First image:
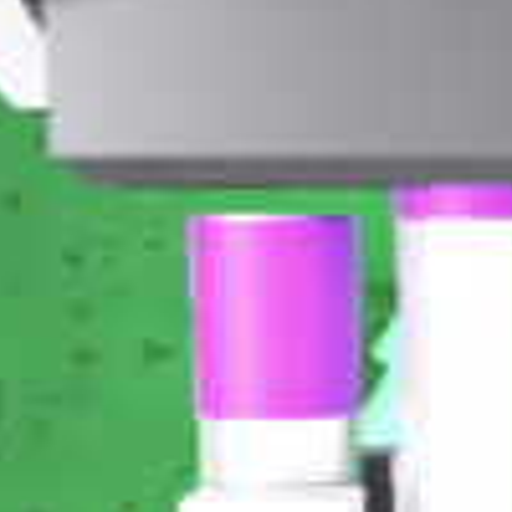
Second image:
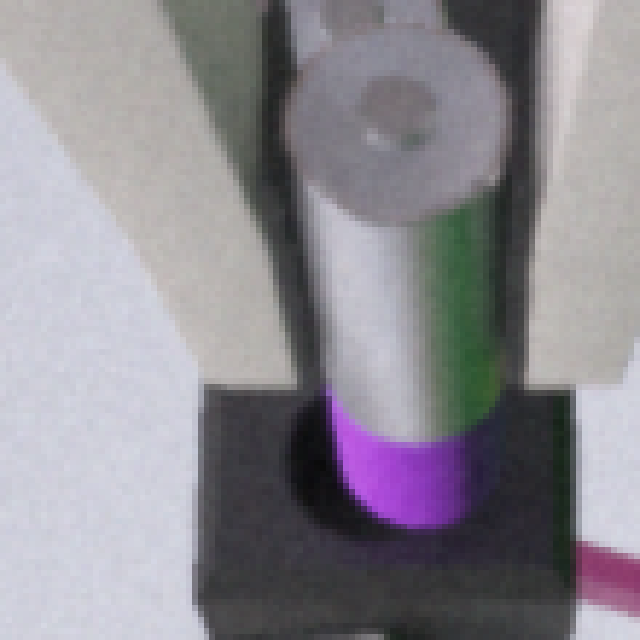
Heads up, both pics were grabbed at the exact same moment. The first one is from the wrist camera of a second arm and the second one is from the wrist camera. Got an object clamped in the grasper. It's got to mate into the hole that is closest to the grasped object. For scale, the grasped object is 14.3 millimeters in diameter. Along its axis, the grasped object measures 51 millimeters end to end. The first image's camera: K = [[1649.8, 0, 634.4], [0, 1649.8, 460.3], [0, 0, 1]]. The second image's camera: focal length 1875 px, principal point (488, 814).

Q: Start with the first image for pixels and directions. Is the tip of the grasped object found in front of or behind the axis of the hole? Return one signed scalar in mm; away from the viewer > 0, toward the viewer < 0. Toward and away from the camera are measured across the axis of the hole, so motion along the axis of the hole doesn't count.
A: 4.4

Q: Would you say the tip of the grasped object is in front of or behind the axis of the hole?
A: Behind

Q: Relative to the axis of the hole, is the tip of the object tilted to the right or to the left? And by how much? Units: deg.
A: 0°

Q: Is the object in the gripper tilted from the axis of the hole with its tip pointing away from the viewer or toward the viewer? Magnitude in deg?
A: 0°
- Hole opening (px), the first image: (265, 188)
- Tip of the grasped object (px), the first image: (272, 214)
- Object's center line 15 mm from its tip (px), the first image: (278, 382)
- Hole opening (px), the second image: (374, 457)
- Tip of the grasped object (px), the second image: (423, 451)
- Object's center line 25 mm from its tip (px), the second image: (412, 314)
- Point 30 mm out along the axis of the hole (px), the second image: (350, 290)
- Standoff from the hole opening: 2.2 mm
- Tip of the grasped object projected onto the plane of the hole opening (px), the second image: (424, 461)
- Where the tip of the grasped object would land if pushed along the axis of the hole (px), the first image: (271, 189)
